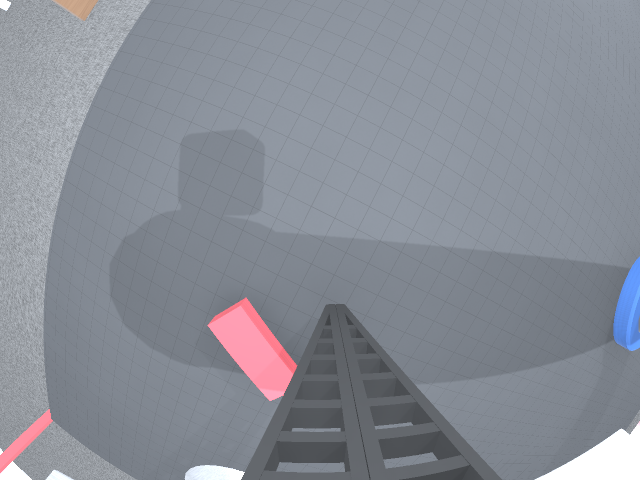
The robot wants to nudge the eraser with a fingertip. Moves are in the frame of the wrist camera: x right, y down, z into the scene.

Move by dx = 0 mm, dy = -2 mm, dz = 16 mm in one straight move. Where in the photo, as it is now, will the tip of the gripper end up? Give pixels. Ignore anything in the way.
(333, 297)

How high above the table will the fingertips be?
-9 mm

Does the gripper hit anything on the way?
Yes

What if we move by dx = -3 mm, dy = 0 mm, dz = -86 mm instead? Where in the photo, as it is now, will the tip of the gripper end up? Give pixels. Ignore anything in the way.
(343, 413)

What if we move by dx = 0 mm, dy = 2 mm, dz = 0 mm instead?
(335, 313)

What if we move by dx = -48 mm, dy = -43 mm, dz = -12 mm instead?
(227, 216)
